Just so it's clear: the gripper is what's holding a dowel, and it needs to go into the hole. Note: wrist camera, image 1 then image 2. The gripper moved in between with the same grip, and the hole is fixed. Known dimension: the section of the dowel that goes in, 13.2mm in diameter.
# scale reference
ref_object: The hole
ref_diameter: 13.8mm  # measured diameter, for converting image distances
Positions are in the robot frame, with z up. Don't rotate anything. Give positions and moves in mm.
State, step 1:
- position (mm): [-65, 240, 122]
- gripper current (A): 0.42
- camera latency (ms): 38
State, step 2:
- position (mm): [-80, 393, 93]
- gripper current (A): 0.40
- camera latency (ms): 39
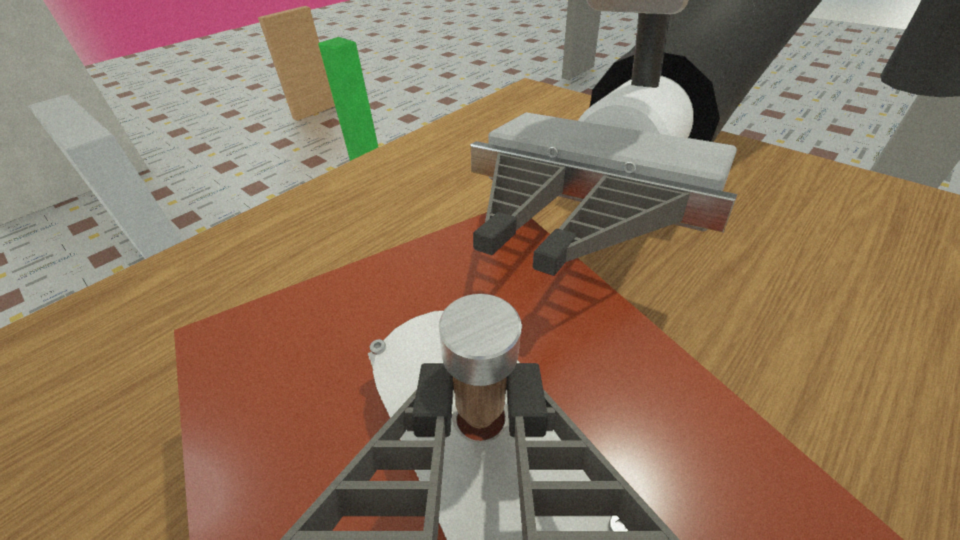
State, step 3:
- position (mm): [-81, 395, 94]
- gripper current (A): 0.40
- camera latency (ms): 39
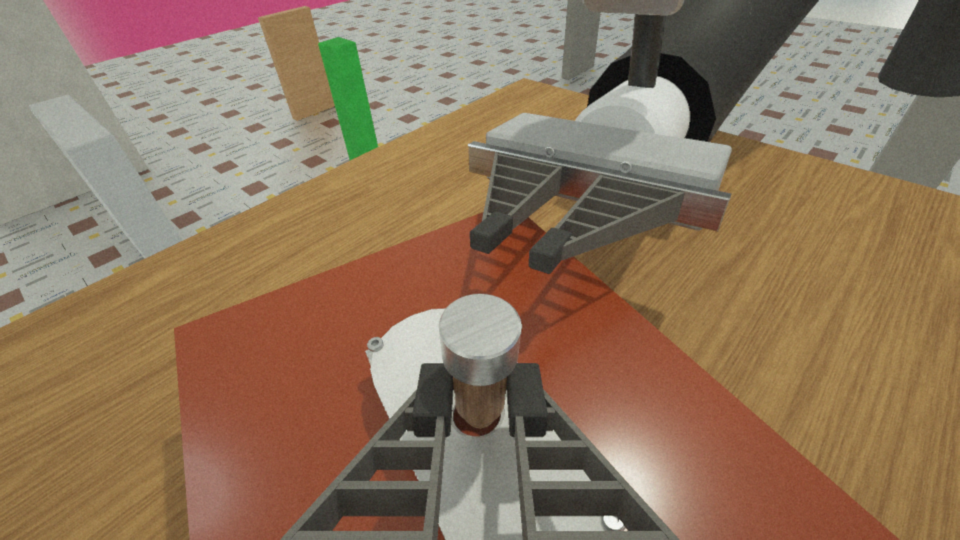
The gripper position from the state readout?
[-81, 395, 94]
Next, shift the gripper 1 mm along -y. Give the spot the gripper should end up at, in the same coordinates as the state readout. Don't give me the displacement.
[-81, 394, 94]
